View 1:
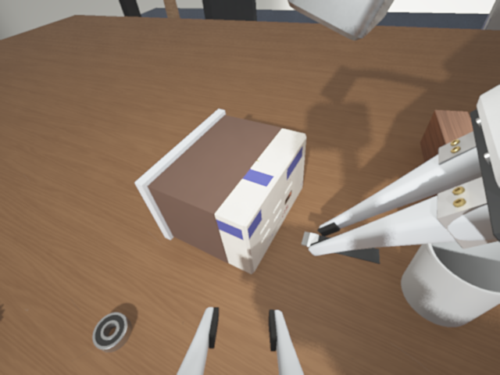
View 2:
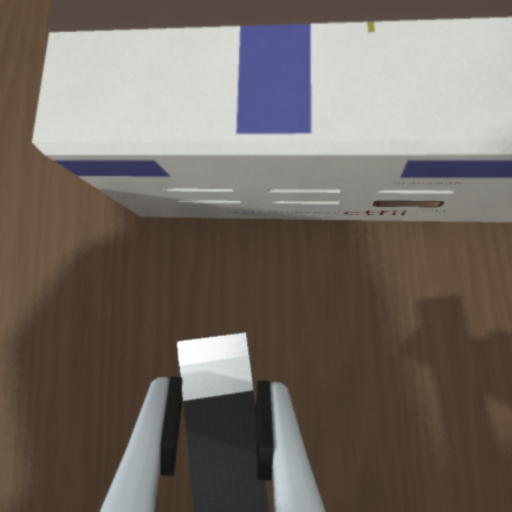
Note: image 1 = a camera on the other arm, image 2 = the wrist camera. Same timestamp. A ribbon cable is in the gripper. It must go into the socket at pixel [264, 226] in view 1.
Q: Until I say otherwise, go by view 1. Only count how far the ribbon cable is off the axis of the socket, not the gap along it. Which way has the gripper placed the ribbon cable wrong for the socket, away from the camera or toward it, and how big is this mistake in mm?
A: Away from the camera, 3.6 mm.
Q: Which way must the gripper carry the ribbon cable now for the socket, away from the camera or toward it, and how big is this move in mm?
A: Toward the camera, 3.6 mm.
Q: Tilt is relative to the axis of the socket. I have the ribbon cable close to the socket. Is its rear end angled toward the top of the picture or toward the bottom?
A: Top
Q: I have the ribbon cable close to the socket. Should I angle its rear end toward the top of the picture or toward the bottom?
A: Bottom
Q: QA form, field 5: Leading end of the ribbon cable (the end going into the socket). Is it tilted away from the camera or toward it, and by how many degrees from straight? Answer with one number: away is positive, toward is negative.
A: -5.4°
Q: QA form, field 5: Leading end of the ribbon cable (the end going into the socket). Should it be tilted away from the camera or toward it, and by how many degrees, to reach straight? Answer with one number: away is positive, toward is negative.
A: 5.4°
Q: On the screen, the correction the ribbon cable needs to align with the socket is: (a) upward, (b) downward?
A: (b) downward
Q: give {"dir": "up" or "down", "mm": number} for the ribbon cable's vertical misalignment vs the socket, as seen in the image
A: {"dir": "up", "mm": 2.4}
